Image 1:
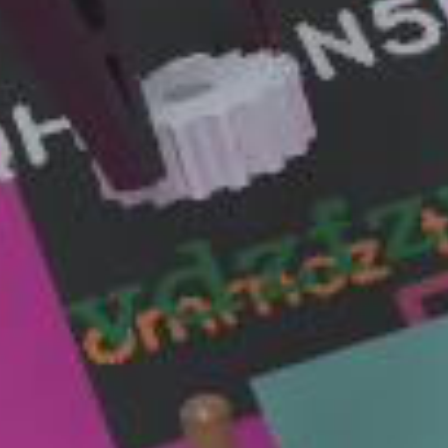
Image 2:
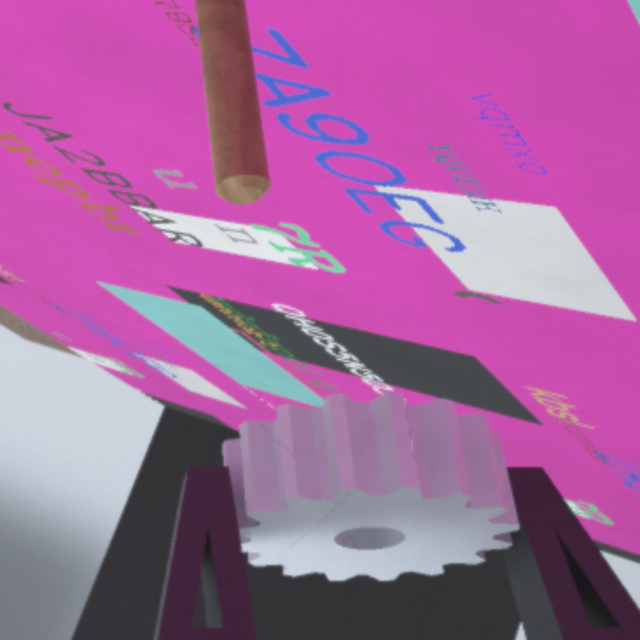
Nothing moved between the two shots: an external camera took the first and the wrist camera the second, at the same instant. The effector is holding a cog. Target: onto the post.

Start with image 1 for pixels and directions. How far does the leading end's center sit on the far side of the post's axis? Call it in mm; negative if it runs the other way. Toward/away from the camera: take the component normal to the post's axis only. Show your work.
Image 1: leading end at (209, 161), post at (203, 402)
Image 2: leading end at (356, 449), post at (243, 195)
Let g be the gap along the axis, d the offset away from image 1's camera, and s the offset to the right in image 1
s ≈ 5.2 mm
In image 1 it looks 25.4 mm out along the axis: 0.91 g + 0.4 d = 25.4
In image 2 it looks 7.1 mm across the axis (right is positive): 0.96 d + 0.29 s = 7.1
Solving: g = 25.4 mm, d = 5.8 mm
Answer: 5.8
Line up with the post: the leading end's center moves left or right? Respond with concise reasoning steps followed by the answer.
Leading end at (209, 161), post at (203, 402)
Gap along the axis ≈ 25.2 mm
Pushed straight on, it lands at (245, 373)
Its miss has a component of 46.9 px right
Scale that way ≈ 9.02 px/mm
Offset = 46.9 / 9.02 = 5.2 mm
Answer: Left
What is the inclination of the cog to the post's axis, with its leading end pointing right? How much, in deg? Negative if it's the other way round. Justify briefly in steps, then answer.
Leading end at (209, 161)
10 mm back along its center line: (182, 73)
If it were straight, that would be at (193, 71)
The difference has a component of 11.4 px left
At about 9.46 px/mm, that's 11.4 / 9.46 = 1.2 mm
Its rear end leans asin(1.2 / 10) = 7° that way, so its leading end points right
Answer: 7
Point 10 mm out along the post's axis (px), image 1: (188, 318)
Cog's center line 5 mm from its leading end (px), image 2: (364, 504)
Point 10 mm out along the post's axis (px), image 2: (255, 287)
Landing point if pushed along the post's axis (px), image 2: (317, 202)
